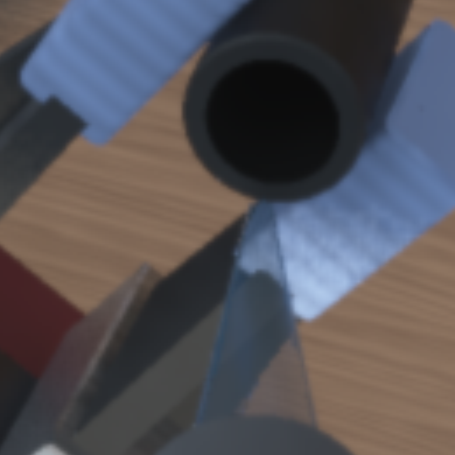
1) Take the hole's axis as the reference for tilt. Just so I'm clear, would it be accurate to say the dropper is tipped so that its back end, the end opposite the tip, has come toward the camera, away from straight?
Yes
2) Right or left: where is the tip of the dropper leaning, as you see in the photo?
left
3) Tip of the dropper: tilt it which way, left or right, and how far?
10° to the right
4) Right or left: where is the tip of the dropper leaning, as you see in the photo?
left
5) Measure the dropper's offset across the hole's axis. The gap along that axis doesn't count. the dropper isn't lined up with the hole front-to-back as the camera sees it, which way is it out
back, away from the camera
